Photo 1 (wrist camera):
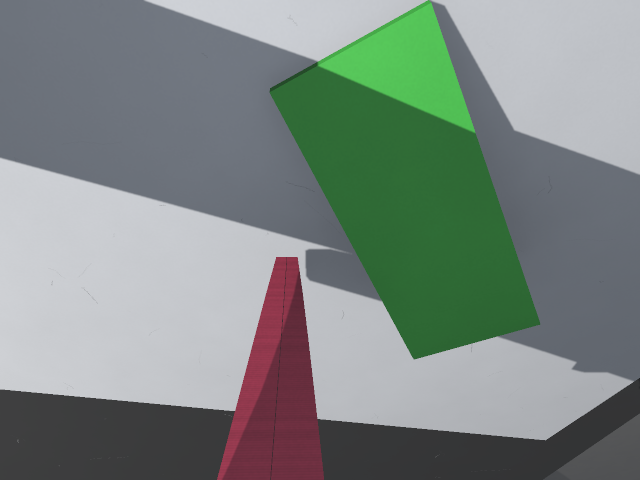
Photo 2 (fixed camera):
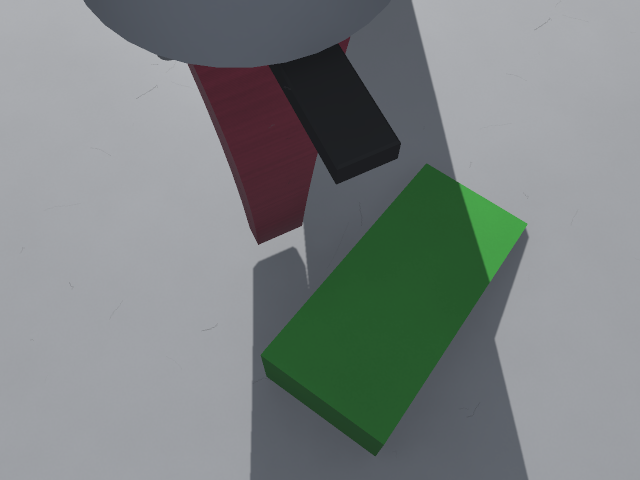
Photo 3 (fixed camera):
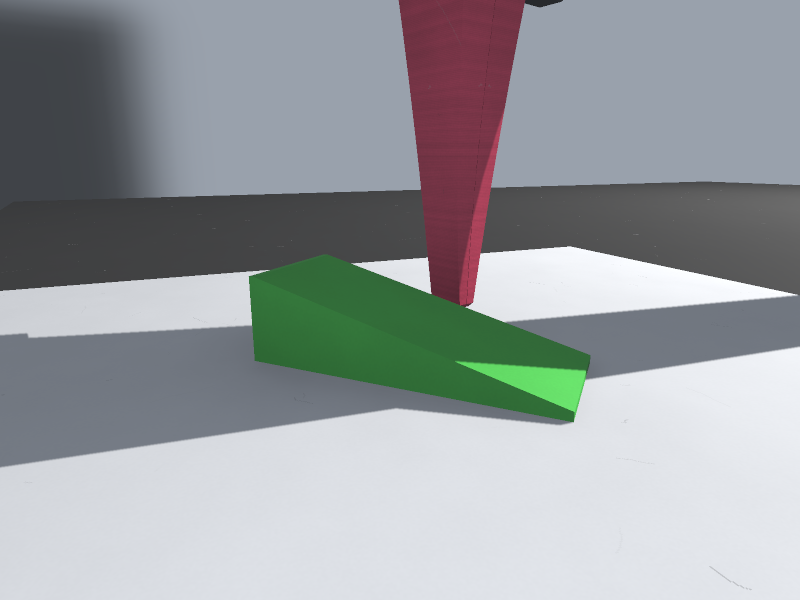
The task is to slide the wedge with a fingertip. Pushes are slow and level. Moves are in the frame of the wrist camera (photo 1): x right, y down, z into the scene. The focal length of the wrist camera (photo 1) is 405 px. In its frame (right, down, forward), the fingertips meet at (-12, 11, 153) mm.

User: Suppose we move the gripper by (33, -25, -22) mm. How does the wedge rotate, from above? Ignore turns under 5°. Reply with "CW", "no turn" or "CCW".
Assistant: CW
